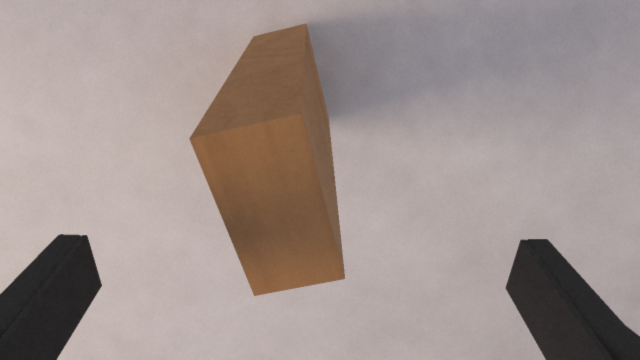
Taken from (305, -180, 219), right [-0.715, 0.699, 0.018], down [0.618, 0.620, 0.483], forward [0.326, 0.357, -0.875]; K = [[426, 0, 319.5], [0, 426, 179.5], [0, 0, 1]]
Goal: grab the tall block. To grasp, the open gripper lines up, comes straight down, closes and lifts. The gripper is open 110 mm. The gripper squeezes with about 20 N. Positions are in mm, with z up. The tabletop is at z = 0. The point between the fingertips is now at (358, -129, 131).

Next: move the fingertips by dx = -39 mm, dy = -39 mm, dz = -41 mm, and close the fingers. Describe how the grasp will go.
The fingers miss it, and close on air.

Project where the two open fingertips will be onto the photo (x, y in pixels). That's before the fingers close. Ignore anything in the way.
(111, 13) and (496, 23)

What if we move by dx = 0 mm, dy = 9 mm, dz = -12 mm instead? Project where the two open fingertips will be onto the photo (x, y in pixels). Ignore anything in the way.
(141, 252) and (512, 255)

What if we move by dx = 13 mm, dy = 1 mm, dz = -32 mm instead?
(118, 223) and (442, 226)
